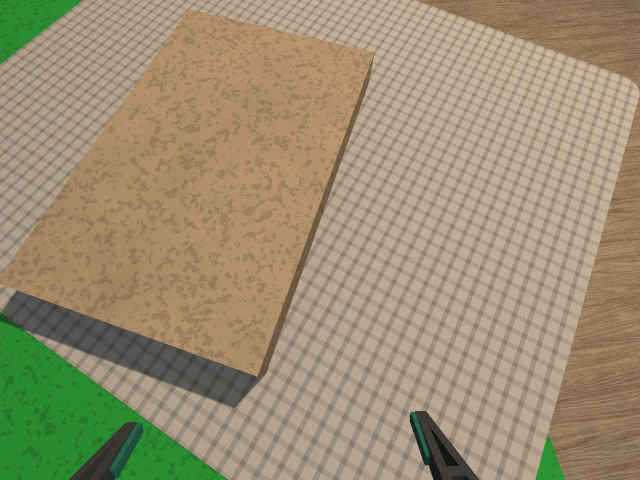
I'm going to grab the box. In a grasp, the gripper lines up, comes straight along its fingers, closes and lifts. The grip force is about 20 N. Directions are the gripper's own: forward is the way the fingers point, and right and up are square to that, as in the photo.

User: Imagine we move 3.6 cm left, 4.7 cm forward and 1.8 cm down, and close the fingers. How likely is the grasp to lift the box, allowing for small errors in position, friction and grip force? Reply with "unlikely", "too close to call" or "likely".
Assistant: unlikely

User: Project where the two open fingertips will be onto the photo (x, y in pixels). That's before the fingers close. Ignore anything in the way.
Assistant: [125, 372] and [307, 365]

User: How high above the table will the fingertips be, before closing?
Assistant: 0.9 cm
